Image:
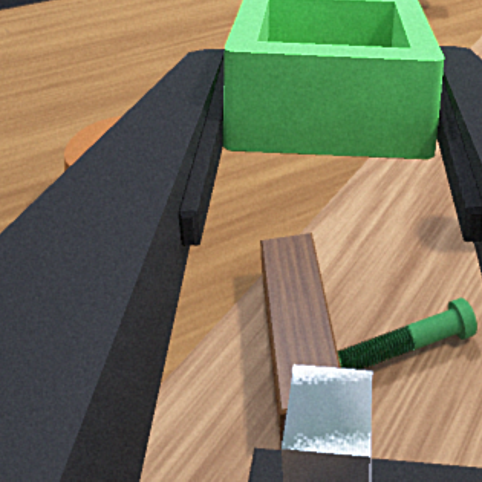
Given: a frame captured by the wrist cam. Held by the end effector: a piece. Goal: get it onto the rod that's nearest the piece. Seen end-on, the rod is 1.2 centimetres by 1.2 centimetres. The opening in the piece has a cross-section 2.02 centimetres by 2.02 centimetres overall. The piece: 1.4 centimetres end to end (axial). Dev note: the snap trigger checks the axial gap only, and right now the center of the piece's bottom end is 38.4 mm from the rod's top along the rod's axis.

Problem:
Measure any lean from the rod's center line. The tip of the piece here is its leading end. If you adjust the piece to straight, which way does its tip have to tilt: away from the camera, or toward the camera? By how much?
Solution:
Away from the camera, 7 degrees
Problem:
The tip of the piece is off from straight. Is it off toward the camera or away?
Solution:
toward
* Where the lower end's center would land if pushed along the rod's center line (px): [331, 302]
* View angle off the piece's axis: 64 degrees
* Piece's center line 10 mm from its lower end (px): [331, 44]
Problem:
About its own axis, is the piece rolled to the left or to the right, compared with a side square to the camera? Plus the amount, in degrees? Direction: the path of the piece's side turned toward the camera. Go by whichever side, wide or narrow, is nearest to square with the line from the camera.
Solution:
2 degrees right
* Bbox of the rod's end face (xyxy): [281, 365, 372, 456]
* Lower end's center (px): [328, 106]
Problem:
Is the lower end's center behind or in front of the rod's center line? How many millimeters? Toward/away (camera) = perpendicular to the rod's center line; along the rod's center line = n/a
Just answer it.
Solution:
18 mm behind
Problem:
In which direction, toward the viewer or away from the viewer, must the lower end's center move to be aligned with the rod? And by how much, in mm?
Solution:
18 mm toward
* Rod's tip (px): [329, 407]
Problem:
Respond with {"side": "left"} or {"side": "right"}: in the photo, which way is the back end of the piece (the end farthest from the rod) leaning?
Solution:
{"side": "right"}
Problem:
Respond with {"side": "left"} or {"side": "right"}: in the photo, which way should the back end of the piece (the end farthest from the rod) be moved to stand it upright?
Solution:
{"side": "left"}
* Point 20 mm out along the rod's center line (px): [327, 301]
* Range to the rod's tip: 11.6 cm
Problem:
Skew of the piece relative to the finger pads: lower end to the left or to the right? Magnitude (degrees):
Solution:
4 degrees left
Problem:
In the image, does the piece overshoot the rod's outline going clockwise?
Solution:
No.
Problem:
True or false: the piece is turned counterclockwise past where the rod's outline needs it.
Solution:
True
